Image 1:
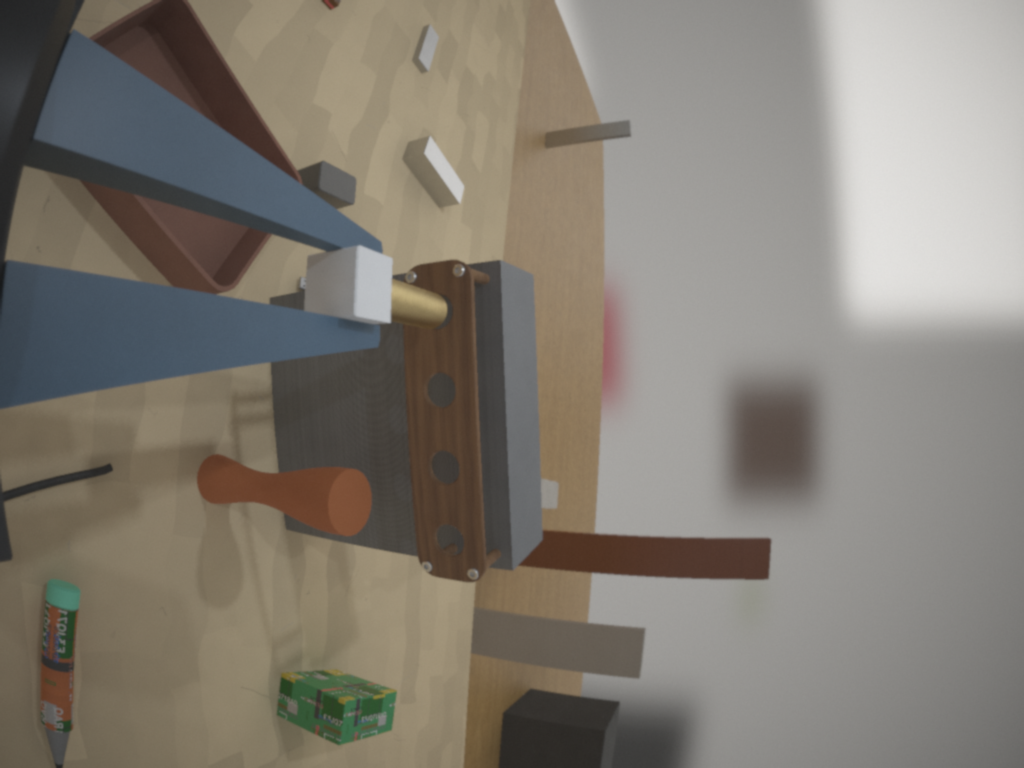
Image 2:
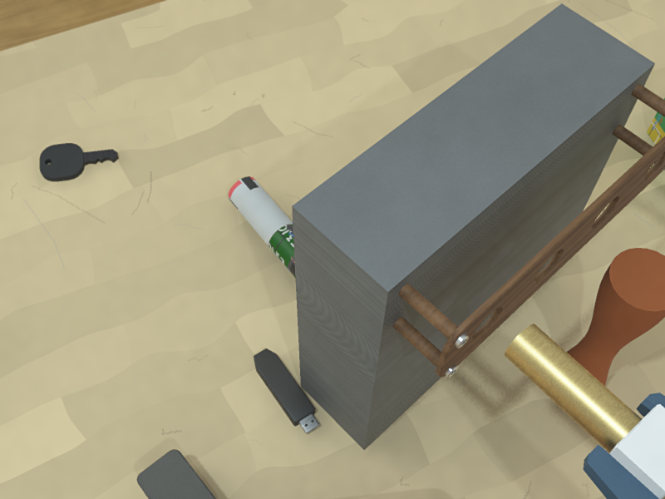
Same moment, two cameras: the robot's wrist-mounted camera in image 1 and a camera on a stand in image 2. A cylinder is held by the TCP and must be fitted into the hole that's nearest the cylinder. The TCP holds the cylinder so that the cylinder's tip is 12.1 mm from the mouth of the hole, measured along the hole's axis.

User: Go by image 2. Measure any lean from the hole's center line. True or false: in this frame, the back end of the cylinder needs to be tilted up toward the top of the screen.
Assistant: True
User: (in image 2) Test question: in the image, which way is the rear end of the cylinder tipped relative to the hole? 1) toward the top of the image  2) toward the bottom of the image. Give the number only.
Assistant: 2
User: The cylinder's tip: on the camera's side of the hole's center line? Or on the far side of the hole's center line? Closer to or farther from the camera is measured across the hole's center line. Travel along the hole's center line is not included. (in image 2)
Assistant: camera's side
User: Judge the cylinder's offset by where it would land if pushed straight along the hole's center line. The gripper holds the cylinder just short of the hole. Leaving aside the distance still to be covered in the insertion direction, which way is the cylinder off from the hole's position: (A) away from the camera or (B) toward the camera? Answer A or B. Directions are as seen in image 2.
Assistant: B
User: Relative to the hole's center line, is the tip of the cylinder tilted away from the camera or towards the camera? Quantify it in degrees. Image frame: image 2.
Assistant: away, 3°
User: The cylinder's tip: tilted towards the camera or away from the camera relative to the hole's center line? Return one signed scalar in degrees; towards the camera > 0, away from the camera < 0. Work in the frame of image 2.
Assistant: -3
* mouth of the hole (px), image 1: (436,311)
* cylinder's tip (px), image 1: (431,311)
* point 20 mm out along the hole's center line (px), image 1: (410,307)
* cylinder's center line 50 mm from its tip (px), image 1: (353,290)
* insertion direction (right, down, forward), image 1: [0.36, -0.05, 0.93]
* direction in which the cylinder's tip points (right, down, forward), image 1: [0.33, 0.00, 0.95]
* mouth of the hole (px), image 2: (486,324)
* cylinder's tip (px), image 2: (519,340)
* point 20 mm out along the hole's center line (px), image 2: (533,364)
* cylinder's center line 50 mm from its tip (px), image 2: (644,452)
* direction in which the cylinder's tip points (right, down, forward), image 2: [-0.65, -0.63, 0.42]
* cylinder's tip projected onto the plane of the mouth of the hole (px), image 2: (491,316)
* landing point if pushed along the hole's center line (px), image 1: (446,313)
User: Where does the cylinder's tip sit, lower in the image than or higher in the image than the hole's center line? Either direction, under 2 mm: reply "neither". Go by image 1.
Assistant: neither
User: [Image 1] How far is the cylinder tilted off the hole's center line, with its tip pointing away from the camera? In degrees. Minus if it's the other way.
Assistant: 1
